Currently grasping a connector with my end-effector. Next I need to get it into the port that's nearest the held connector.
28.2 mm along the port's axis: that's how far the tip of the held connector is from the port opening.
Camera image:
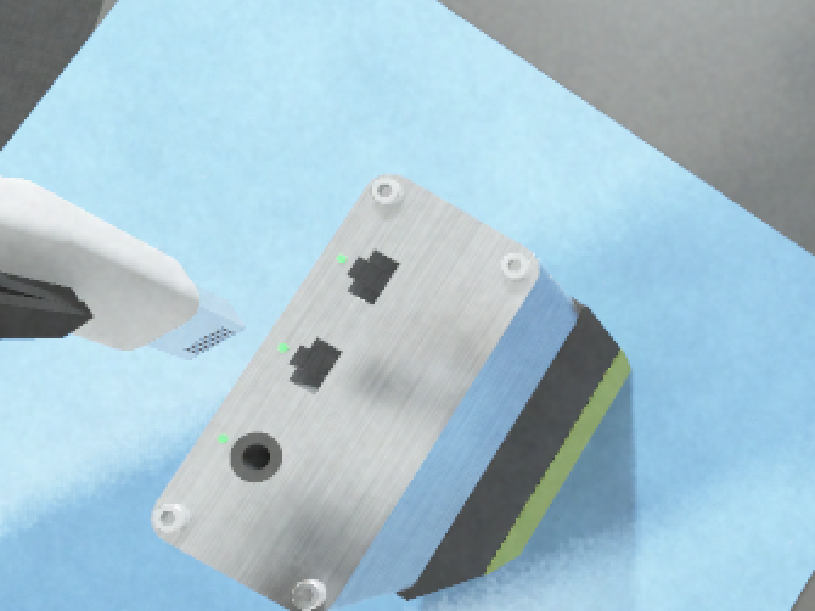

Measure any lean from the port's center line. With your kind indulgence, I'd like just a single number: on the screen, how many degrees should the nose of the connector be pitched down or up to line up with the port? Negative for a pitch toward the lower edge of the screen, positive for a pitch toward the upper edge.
+5°

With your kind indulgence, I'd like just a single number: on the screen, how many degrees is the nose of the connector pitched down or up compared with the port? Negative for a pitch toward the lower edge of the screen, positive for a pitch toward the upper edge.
-5°

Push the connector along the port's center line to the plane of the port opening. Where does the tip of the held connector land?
(304, 360)

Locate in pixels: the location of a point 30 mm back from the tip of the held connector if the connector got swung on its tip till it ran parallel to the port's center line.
(47, 280)

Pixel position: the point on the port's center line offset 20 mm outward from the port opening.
(254, 347)

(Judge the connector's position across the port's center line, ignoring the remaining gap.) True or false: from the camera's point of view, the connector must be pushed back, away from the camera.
False

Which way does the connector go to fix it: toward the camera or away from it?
Toward the camera, 2.8 mm.

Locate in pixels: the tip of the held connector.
(209, 330)

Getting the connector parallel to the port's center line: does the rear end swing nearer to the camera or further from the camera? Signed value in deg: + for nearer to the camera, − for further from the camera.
-2

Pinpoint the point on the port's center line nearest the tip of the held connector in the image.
(222, 337)

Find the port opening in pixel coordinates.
(315, 366)

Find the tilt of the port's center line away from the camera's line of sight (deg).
33 deg

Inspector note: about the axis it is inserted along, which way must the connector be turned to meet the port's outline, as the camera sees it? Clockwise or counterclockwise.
counterclockwise

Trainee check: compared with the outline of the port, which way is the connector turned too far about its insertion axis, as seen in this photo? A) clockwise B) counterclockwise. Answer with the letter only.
A

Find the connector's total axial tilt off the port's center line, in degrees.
5 deg
